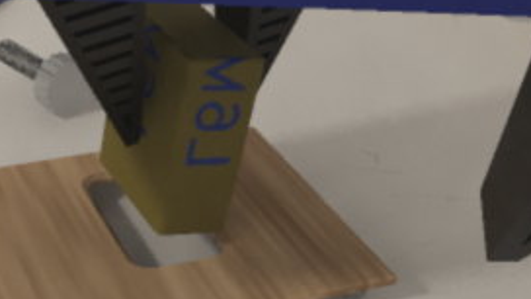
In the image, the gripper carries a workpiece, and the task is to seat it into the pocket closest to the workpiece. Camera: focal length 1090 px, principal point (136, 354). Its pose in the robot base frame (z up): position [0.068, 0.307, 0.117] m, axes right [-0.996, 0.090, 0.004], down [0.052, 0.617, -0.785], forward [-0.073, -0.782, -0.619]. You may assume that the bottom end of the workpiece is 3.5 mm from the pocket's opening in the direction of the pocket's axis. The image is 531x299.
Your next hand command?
Tilt the workpiece's top 9° left and 3° closer to the camera, pivoting on its bottom. Twist it 3° clockwise, as seen from its top. Move the workpiece 1.2 mm left. Then slide it straight in.
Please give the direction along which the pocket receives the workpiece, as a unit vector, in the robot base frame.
[0.00, 0.00, -1.00]
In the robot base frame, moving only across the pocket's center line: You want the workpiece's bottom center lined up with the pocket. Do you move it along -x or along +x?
+x
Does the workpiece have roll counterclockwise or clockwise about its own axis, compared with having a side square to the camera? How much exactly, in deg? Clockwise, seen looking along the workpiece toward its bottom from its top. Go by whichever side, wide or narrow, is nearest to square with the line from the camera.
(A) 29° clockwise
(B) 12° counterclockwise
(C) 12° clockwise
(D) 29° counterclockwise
D
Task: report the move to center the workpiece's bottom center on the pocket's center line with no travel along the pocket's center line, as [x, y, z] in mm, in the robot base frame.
[1.2, 0.6, 0.0]
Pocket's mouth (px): (152, 212)
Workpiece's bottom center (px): (159, 195)
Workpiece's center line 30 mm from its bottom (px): (188, 46)
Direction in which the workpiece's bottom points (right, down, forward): [-0.16, 0.81, 0.57]
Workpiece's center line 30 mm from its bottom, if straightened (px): (162, 47)
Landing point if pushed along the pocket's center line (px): (158, 210)
